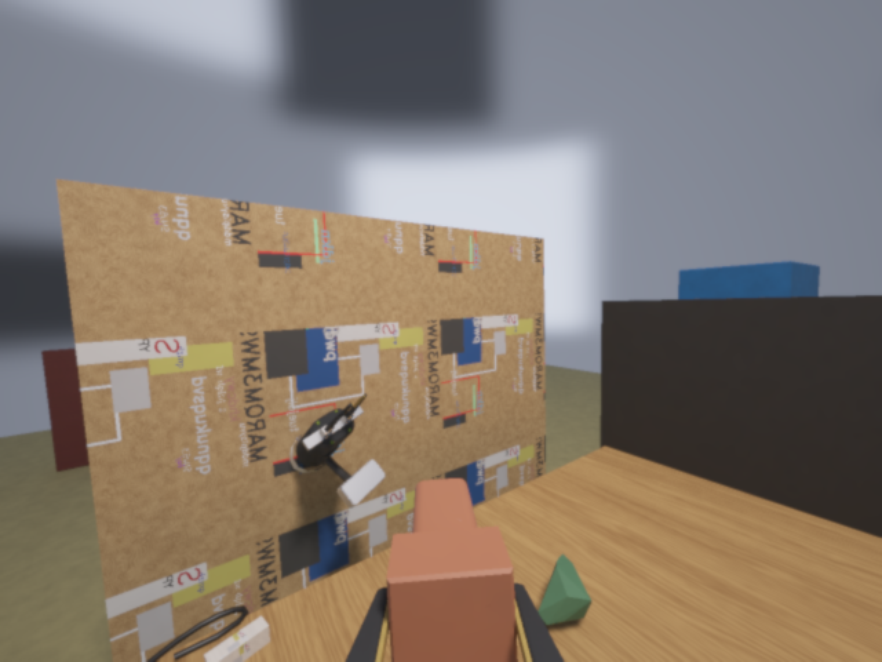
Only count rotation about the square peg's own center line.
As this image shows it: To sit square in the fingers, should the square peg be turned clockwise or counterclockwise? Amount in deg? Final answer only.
Clockwise, 1 degree
